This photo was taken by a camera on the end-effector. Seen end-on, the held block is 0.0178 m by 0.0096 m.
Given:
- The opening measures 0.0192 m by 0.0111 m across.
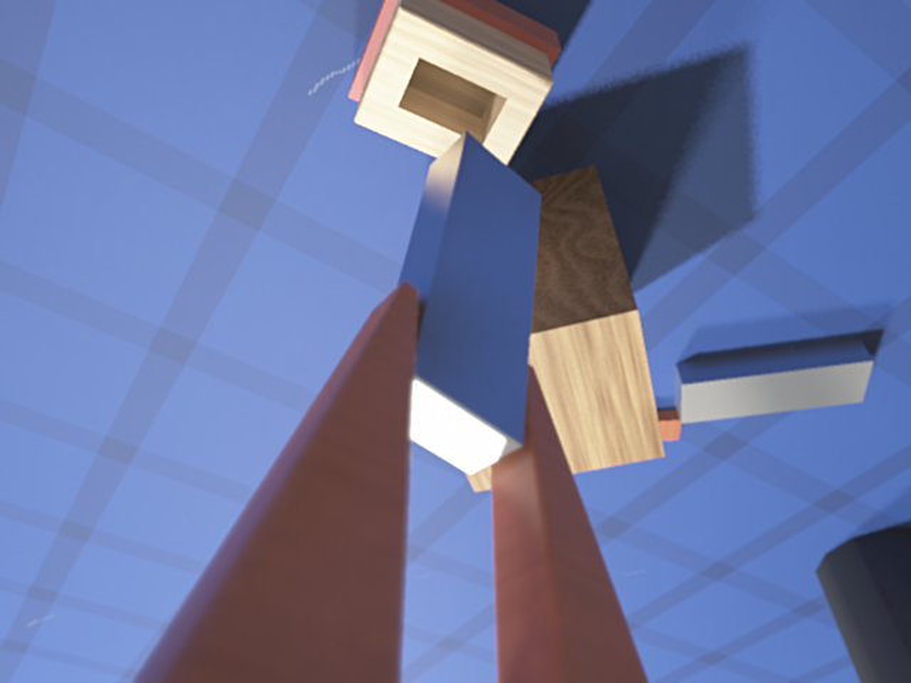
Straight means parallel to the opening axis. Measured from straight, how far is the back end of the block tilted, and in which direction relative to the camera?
4°, away from the camera
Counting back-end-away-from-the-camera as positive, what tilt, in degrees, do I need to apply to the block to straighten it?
-4 degrees
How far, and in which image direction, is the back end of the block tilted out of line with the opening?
7° to the left
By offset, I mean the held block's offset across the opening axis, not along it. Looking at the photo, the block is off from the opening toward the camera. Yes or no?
No
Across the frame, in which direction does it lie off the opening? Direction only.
right
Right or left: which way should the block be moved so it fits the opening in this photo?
left
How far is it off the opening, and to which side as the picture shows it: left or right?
5.9 mm to the right
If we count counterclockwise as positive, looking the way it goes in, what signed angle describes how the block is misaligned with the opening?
-16°
